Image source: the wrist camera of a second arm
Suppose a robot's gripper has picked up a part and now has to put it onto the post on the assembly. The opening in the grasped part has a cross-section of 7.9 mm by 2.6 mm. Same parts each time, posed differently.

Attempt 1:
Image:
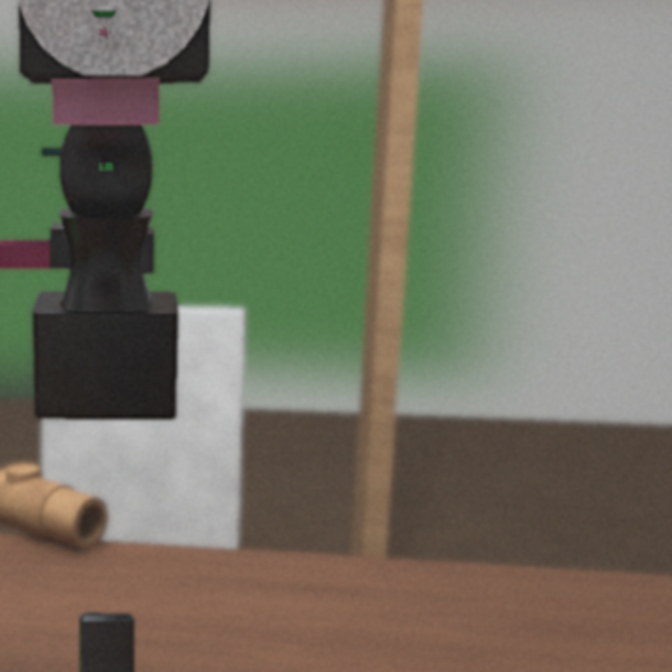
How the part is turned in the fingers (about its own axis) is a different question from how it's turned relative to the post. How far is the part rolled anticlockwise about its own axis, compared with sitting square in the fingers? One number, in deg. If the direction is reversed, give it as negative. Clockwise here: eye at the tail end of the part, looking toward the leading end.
0

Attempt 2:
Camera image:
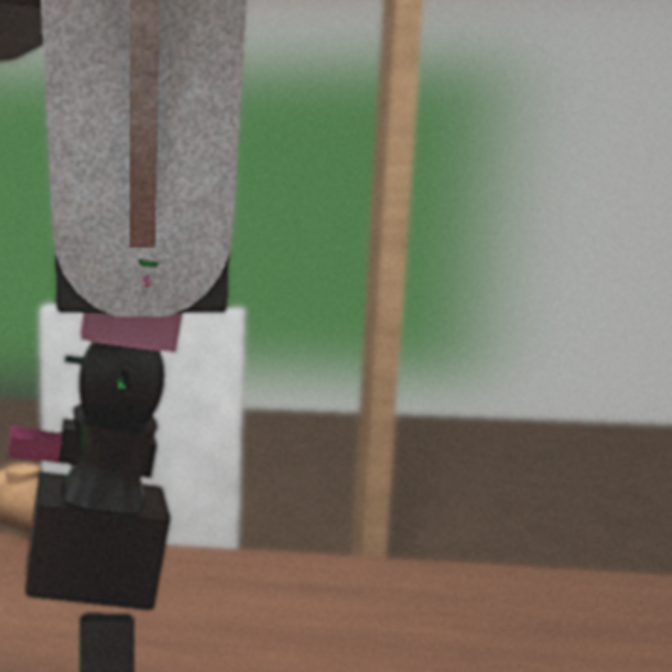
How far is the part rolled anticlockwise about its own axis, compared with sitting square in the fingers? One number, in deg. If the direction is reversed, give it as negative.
5

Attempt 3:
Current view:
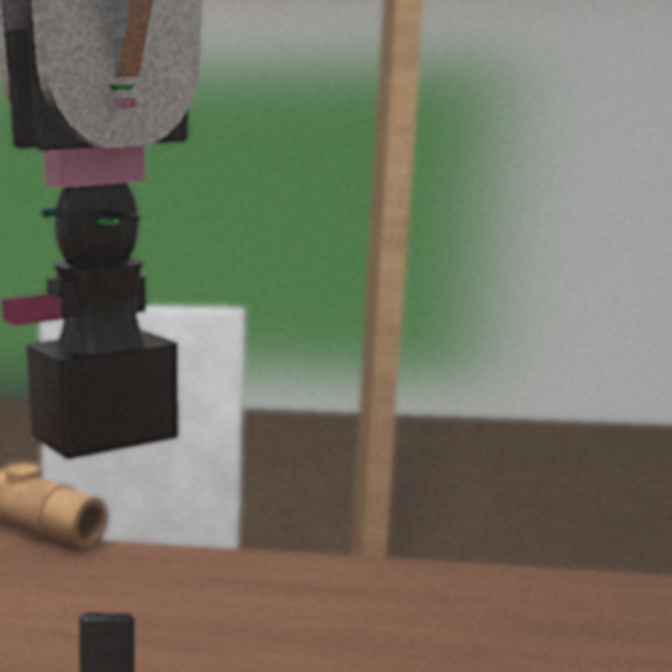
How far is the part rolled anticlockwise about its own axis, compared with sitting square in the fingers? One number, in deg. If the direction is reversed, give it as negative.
0

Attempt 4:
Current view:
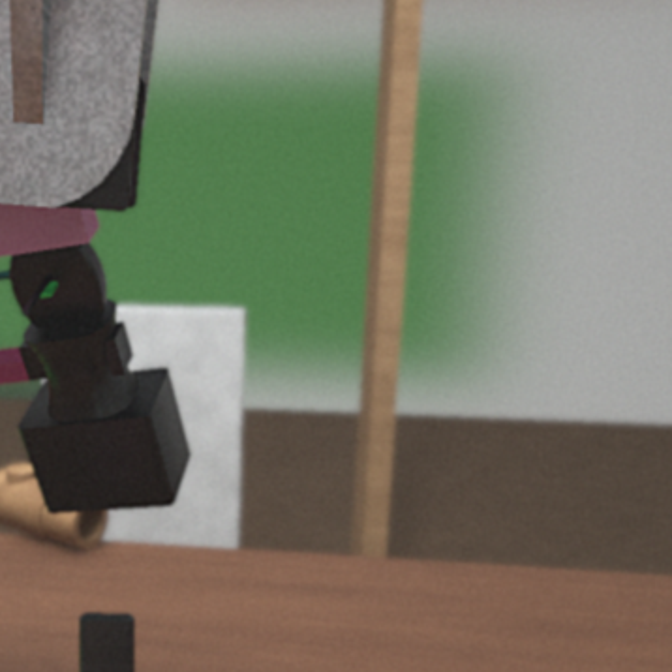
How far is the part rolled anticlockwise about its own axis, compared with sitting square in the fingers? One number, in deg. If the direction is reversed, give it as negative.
-14

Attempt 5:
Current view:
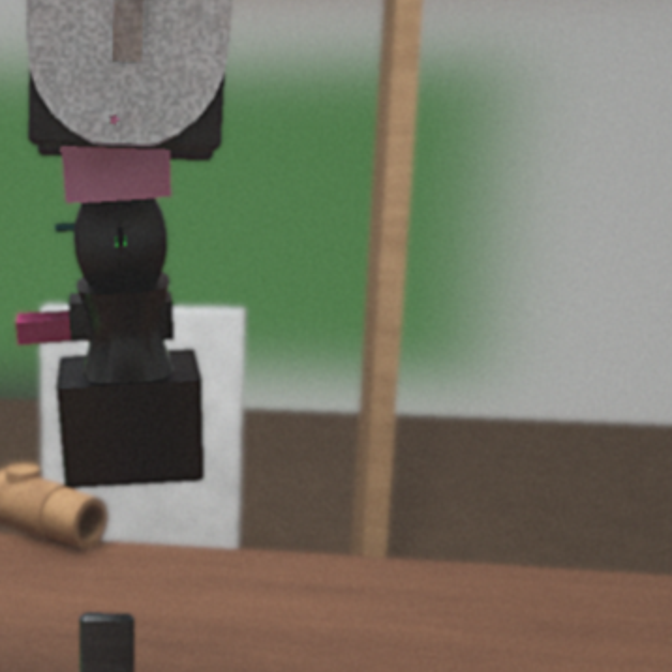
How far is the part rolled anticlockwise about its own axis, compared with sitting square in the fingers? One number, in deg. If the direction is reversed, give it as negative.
1

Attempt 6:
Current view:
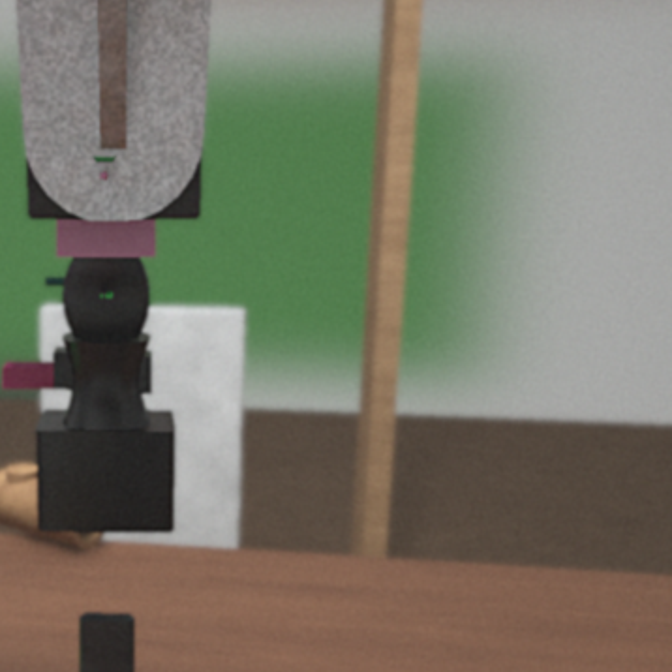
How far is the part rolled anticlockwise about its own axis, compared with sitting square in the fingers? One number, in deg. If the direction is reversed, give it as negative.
0

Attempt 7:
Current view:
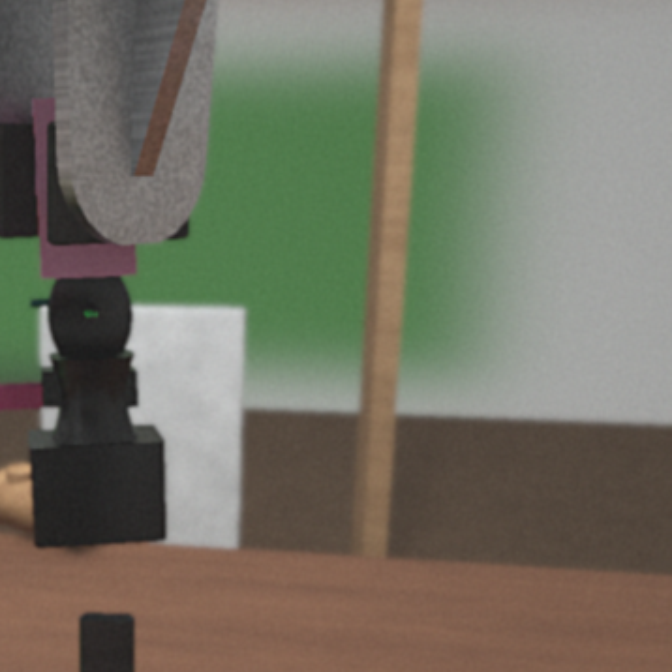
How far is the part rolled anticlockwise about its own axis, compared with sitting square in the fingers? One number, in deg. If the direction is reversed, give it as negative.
-32

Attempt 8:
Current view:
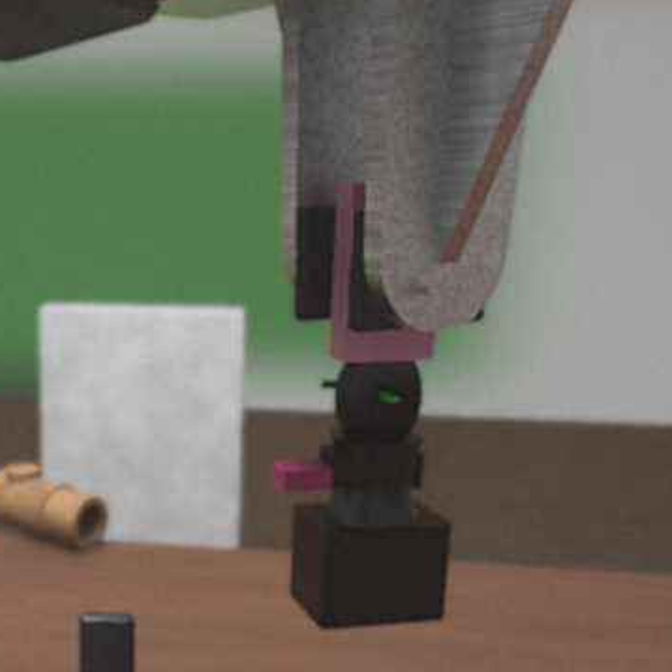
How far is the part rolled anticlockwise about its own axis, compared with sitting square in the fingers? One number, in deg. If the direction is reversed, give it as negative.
-18
